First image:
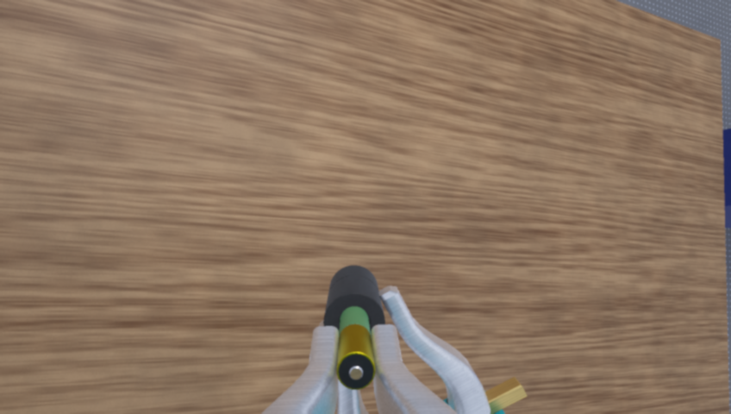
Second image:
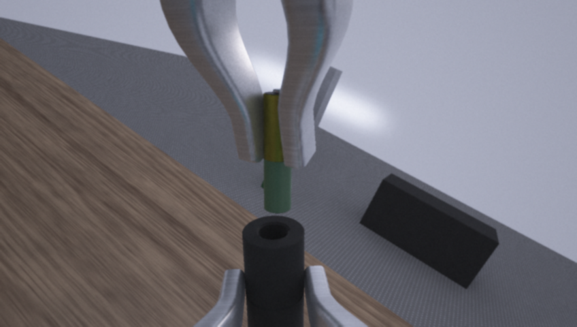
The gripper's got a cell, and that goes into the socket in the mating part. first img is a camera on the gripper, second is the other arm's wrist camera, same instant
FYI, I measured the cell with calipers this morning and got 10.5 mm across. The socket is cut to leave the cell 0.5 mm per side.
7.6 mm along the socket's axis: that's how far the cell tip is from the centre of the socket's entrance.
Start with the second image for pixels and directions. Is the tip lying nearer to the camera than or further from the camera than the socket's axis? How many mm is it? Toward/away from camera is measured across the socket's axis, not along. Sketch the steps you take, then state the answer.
The second image: tip at (277, 208), socket at (273, 230)
The first image: tip at (354, 320), socket at (354, 323)
Let g be the gap along the axis, d the offset away from the second image's camera, and s the offset to the right in the second image
s ≈ 1.8 mm
In the second image it looks 8.4 mm out along the axis: 0.86 g + 0.51 d = 8.4
In the first image it looks -1.1 mm out along the axis: 0.35 g - 0.84 d - 0.42 s = -1.1
Solving: g = 7.6 mm, d = 3.6 mm
Answer: 3.6 mm further
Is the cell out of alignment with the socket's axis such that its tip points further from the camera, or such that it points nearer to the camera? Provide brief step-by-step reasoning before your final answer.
Tip at (277, 208)
30 mm back along its center line: (277, 132)
If it were straight, that would be at (275, 132)
The difference has a component of 0.7 px further from the camera
At about 0.71 px/mm, that's 0.7 / 0.71 = 1.0 mm
Its back end leans asin(1.0 / 30) = 2° that way, so its tip points nearer to the camera
Answer: nearer
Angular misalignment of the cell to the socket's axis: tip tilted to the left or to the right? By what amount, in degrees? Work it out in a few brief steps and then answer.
Tip at (277, 208)
30 mm back along its center line: (277, 132)
If it were straight, that would be at (275, 132)
The difference has a component of 2.0 px to the right
At about 2.78 px/mm, that's 2.0 / 2.78 = 0.7 mm
Its back end leans asin(0.7 / 30) = 1° that way, so its tip points to the left
Answer: 1 degree left
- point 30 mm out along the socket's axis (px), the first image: (354, 357)
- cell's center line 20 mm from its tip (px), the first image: (354, 339)
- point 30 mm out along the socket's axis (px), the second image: (271, 156)
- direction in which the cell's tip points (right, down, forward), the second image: [-0.01, 0.95, 0.31]
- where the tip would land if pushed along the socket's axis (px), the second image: (277, 225)
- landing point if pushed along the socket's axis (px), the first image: (354, 313)
